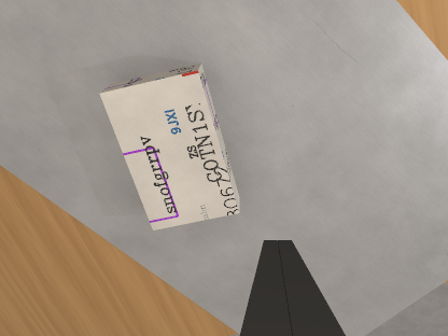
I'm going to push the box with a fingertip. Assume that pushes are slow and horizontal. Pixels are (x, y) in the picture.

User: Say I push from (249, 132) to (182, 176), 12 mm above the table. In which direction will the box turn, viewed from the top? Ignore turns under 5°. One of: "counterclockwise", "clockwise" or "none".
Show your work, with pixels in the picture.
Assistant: In the picture, it goes mostly left.
The center of mass is at (176, 150).
The push's line passes below the center of mass.
Pushing left, below the center of mass, turns it clockwise.
Answer: clockwise
